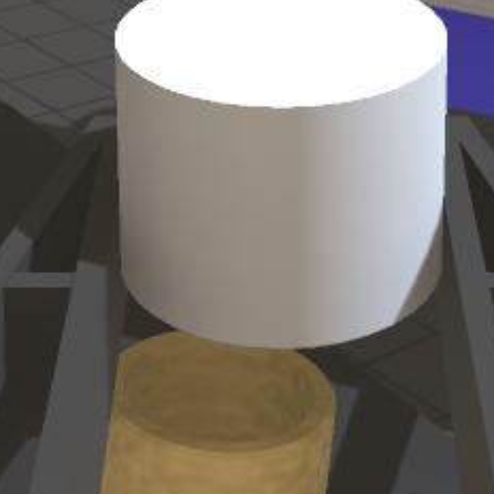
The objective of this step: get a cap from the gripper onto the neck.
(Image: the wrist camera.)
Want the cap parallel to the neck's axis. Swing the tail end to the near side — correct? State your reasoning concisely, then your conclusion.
If it were straight, the cap would be seen about 63° from end-on
It's seen about 60° from end-on
Its tail end leans 63 - 60 = 3° to the near side, so its bottom points to the far side
So: No
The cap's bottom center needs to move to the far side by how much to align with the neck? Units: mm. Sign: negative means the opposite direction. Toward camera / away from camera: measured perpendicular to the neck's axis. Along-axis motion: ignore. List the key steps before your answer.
Bottom at [281, 261], neck at [219, 387]
Gap along the axis ≈ 8.9 mm
Pushed straight on, it lands at [268, 379]
Its miss has a component of 12.7 px to the far side
Scale that way ≈ 7.84 px/mm
Offset = 12.7 / 7.84 = 1.6 mm
So: -1.6
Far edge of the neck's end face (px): [227, 328]
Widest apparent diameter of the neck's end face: 234 px
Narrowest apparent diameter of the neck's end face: 126 px
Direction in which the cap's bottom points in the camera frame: [0.00, 0.96, 0.28]
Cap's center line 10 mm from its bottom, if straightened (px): [295, 124]
